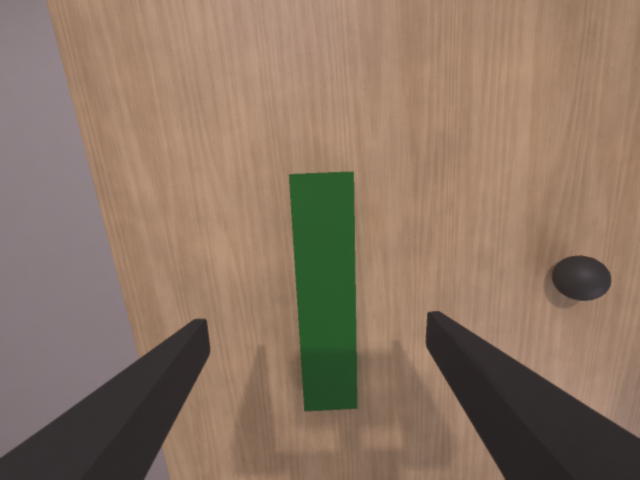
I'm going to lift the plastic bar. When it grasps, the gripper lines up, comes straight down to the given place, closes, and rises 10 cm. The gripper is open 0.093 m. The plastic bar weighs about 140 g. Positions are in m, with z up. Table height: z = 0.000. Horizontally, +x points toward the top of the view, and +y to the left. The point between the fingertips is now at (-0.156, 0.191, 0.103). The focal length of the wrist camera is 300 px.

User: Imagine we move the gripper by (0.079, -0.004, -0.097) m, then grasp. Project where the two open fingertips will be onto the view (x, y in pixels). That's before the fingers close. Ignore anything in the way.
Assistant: (252, 152) and (389, 149)

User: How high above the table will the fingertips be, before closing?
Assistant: 0.006 m

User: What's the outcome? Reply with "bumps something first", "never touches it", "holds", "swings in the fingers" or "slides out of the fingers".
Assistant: never touches it

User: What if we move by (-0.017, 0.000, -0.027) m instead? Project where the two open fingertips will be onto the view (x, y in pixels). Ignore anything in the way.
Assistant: (229, 335) and (404, 329)

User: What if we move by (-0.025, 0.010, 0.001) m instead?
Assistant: (190, 386) and (400, 379)

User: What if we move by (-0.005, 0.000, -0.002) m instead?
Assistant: (211, 341) and (423, 334)

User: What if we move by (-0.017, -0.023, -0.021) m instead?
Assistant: (271, 342) and (452, 336)
